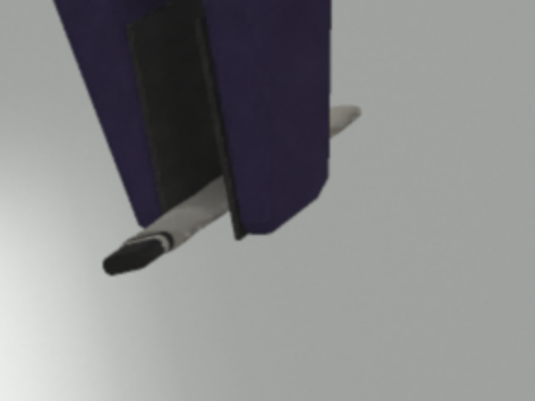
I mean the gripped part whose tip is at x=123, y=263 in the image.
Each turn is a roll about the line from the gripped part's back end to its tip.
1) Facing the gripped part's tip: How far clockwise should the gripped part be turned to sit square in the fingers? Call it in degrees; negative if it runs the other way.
11

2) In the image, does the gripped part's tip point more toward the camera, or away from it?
toward

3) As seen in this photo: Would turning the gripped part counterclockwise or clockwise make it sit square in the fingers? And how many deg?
clockwise, 11°
